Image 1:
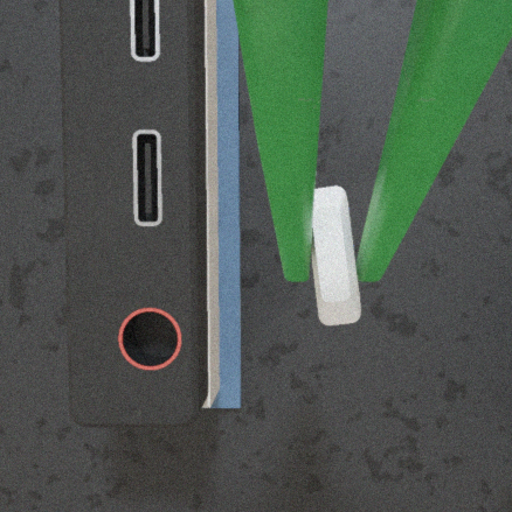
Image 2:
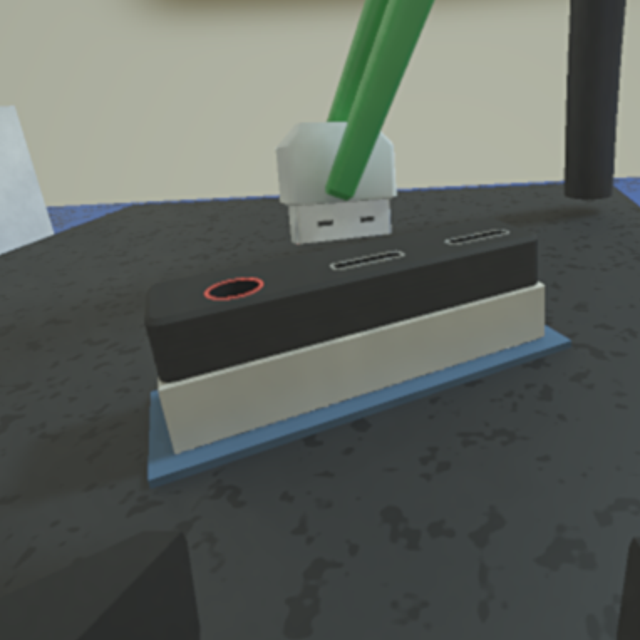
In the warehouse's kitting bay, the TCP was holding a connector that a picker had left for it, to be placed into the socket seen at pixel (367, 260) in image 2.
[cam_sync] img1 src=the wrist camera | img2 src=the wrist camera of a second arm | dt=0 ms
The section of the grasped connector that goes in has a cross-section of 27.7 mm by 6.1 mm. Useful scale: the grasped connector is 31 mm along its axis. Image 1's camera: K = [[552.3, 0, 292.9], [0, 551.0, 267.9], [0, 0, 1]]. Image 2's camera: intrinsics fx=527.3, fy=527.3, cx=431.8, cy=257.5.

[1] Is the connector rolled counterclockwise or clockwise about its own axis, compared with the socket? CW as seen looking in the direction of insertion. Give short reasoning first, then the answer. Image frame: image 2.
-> Across its leading end, its midline runs from (294, 243) to (387, 232)
Matched to the socket, that would run from (292, 243) to (390, 233)
So it's rolled about 7° counterclockwise
Final answer: counterclockwise
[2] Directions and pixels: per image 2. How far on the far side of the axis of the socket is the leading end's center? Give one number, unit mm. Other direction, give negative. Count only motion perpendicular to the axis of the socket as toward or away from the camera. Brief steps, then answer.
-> Image 2: leading end at (343, 238), socket at (367, 260)
Image 1: leading end at (337, 260), socket at (147, 178)
Let g be the gap along the axis, d the offset away from image 2's camera, and s the offset to the right in image 2
s ≈ -7.1 mm
In image 2 it looks 6.8 mm out along the axis: 0.95 g + 0.31 d + 0.01 s = 6.8
In image 1 it looks -53.8 mm out along the axis: 0.27 g + 0.96 d + 0.07 s = -53.8
Solving: g = 27.9 mm, d = -63.4 mm
Final answer: -63.4
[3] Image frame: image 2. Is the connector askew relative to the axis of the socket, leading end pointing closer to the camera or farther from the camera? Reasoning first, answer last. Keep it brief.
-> If it were straight, the connector would be seen about 74° from end-on
It's seen about 83° from end-on
Its back end leans 83 - 74 = 9° farther from the camera, so its leading end points closer to the camera
Final answer: closer
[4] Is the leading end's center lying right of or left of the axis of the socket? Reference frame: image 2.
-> left
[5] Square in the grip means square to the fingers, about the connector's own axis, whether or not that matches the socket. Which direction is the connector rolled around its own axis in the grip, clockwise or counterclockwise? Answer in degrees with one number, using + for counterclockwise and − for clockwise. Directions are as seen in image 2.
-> 7
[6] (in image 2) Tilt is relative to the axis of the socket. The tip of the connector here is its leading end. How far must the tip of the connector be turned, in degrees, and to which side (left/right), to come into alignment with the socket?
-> 3 degrees, right
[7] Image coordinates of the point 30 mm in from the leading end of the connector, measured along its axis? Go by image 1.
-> (331, 254)
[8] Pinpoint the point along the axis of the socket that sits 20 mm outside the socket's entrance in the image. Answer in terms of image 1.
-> (128, 171)
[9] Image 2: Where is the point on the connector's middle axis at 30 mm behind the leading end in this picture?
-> (335, 126)
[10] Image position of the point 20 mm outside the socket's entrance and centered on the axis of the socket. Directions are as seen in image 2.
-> (362, 212)
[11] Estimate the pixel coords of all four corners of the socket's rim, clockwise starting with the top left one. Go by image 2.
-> (332, 264), (396, 251), (402, 255), (336, 269)
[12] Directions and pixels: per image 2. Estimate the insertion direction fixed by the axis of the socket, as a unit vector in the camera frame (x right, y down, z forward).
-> [0.07, 0.95, 0.32]
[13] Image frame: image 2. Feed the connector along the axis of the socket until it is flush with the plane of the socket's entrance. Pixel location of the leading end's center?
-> (354, 329)
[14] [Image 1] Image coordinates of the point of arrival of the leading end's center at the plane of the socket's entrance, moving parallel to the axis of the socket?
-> (330, 256)
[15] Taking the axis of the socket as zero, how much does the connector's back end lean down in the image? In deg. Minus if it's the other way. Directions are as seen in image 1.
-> -5
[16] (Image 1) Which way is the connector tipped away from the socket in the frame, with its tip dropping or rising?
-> dropping
